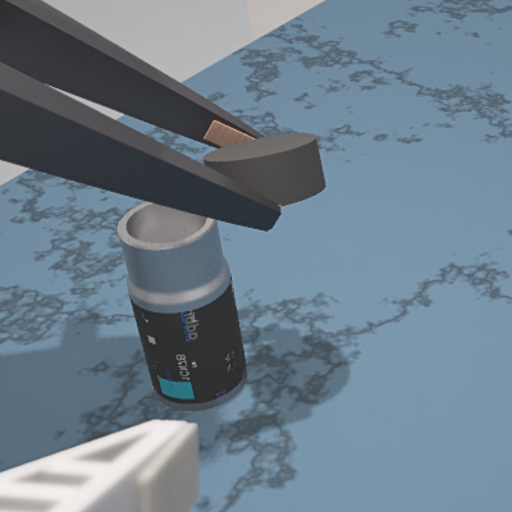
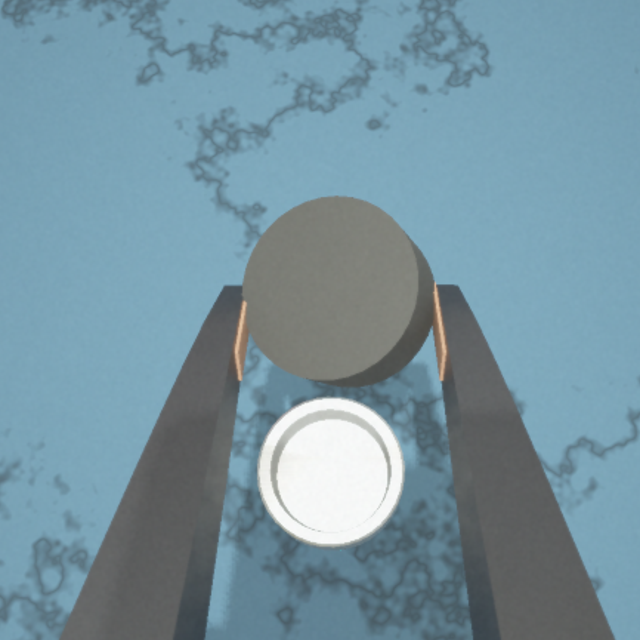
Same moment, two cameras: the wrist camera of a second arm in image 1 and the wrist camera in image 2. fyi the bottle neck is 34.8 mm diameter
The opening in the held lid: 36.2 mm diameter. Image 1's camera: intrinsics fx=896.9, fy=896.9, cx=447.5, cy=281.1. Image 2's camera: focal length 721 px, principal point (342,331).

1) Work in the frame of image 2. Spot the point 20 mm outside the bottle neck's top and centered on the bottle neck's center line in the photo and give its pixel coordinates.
(328,462)
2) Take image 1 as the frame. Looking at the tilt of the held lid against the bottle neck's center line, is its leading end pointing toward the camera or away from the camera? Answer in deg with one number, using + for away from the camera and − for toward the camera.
-19
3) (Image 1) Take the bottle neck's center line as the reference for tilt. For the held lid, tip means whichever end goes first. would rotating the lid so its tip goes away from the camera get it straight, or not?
yes
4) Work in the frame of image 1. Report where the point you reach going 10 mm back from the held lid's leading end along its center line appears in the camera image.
(265,168)
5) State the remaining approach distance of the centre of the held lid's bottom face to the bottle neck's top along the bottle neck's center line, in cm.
0.87 cm
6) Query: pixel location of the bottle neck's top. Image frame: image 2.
(330,469)
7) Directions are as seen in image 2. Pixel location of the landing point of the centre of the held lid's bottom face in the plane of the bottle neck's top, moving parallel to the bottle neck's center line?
(352,313)
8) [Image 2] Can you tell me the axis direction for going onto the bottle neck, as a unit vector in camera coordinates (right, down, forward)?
[0.01, 0.26, 0.97]
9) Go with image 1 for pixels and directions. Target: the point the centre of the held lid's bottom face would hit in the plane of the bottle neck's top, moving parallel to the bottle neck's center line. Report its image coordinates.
(274,216)
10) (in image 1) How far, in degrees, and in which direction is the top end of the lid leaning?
4° to the left
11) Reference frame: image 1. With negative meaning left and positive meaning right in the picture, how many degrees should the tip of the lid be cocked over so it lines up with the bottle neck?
-4°
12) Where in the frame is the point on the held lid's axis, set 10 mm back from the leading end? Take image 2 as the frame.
(339,294)
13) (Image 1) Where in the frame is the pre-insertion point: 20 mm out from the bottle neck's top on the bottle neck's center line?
(156,172)
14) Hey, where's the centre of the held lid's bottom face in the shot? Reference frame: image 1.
(271,196)
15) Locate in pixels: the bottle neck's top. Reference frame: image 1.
(166,220)
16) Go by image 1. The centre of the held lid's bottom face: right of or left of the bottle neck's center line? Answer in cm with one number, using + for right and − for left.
+3.76
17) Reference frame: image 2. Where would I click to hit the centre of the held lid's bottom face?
(353,303)
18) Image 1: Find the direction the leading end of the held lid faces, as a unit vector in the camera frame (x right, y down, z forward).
[0.15, 0.93, 0.34]
